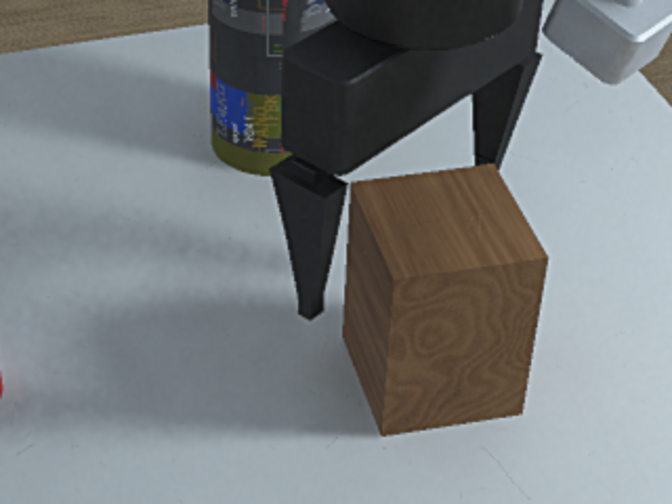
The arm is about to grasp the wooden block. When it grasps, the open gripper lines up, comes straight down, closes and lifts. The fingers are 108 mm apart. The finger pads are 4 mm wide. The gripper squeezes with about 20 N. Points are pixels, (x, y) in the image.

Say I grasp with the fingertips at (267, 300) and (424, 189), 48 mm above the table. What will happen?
It slips out as the fingers close.
